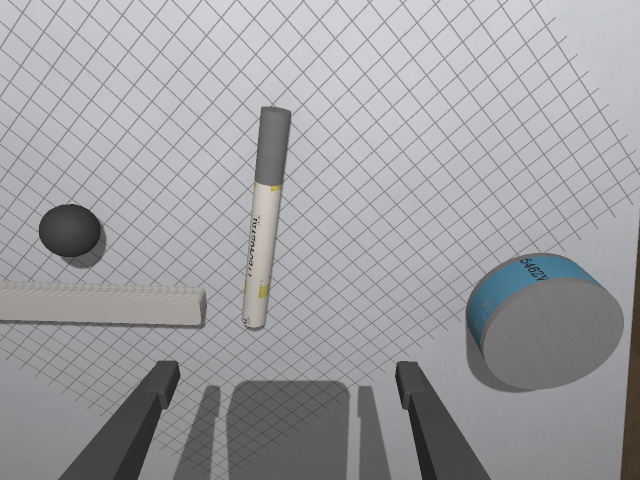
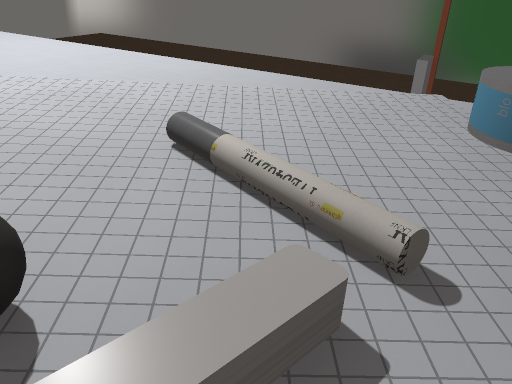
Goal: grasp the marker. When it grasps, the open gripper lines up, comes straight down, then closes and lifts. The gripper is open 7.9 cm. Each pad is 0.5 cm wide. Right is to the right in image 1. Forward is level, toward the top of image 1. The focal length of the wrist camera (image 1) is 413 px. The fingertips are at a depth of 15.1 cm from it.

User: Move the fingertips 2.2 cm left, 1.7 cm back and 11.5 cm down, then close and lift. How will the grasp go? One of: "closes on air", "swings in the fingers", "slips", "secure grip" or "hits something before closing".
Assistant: secure grip

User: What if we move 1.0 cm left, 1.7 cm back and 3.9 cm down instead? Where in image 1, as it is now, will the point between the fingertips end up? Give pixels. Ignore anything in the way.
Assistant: (272, 335)

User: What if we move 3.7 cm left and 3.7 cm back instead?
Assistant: (199, 438)
